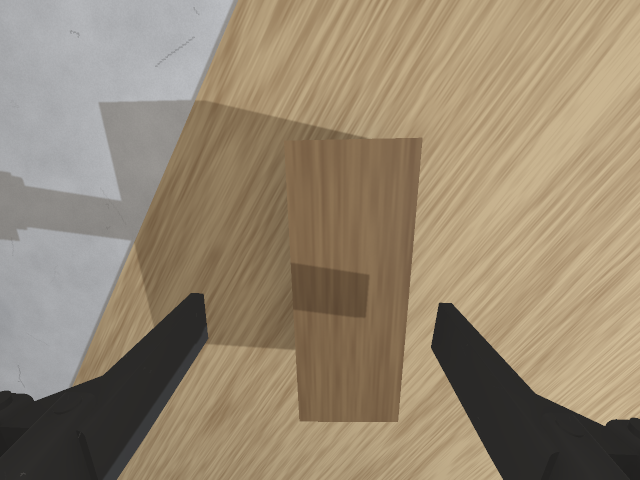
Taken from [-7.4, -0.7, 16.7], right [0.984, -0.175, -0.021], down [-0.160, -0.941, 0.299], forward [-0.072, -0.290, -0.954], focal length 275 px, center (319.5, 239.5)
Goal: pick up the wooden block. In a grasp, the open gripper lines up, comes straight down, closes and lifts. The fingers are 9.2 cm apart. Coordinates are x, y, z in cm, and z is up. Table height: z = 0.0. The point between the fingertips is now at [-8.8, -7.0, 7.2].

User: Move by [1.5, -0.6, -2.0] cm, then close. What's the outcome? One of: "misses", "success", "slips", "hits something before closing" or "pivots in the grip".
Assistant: success

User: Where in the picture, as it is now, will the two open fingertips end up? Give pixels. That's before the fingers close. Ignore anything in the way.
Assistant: [257, 299] and [451, 306]
